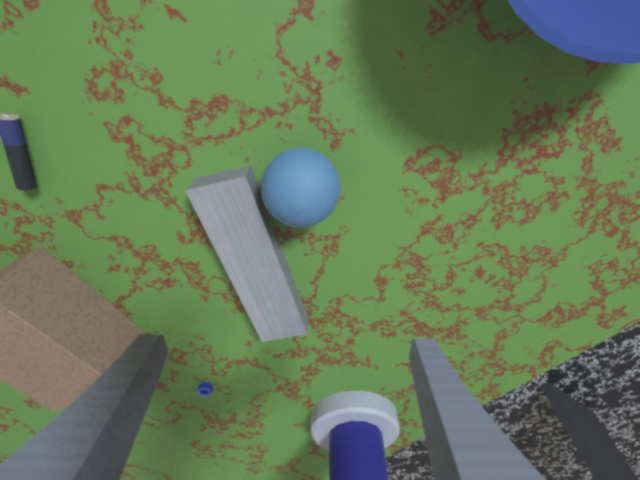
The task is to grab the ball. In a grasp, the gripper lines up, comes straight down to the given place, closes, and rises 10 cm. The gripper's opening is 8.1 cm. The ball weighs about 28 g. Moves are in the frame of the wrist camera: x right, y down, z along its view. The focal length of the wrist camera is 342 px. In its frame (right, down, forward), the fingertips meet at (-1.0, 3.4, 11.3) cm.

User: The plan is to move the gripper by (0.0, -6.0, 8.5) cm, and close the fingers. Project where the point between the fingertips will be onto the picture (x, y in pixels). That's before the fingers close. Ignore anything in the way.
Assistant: (301, 195)

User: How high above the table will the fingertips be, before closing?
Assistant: 2.1 cm

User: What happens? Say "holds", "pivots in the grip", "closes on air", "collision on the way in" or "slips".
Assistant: holds

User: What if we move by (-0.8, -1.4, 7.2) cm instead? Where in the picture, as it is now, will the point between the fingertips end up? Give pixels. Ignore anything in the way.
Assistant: (286, 276)

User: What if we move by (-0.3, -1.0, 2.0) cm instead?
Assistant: (284, 304)

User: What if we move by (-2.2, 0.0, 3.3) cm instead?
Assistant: (244, 320)

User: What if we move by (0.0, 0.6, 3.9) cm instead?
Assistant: (296, 331)
